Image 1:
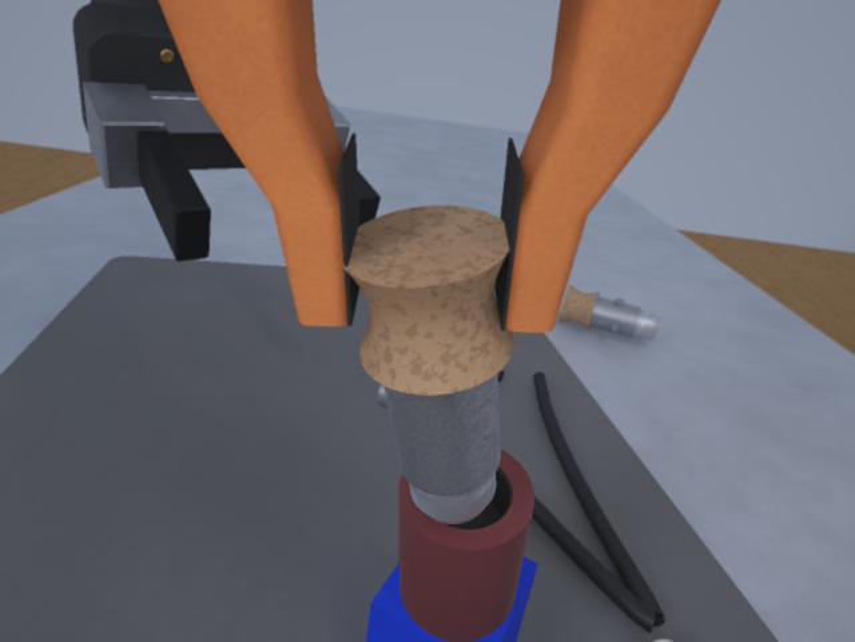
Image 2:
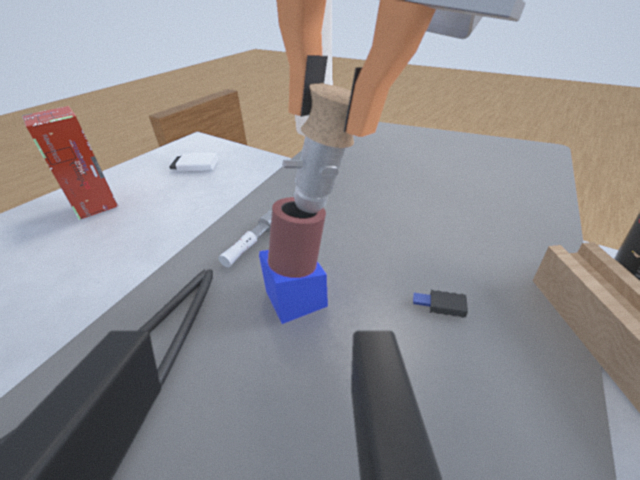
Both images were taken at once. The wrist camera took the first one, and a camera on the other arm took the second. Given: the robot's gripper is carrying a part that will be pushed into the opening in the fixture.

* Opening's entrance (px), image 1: (466, 489)

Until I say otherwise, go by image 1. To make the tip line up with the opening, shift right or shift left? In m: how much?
Right, 0.0026 m

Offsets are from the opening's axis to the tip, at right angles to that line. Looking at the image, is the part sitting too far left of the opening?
Yes
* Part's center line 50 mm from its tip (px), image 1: (432, 304)
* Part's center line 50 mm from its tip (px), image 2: (332, 119)
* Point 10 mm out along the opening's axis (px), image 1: (469, 459)

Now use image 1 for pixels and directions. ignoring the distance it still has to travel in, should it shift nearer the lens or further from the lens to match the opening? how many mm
further from the lens, 4.2 mm

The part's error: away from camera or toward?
Toward the camera.
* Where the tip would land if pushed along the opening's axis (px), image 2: (307, 209)
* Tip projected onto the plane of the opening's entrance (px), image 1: (453, 503)
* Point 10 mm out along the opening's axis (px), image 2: (301, 193)
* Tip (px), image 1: (454, 495)

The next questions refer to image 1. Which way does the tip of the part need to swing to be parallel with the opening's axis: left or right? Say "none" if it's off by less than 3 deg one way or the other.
Left

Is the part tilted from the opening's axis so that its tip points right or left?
Right
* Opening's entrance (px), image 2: (299, 209)
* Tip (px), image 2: (308, 205)

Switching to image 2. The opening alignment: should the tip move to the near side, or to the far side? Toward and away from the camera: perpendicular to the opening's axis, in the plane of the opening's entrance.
Near side
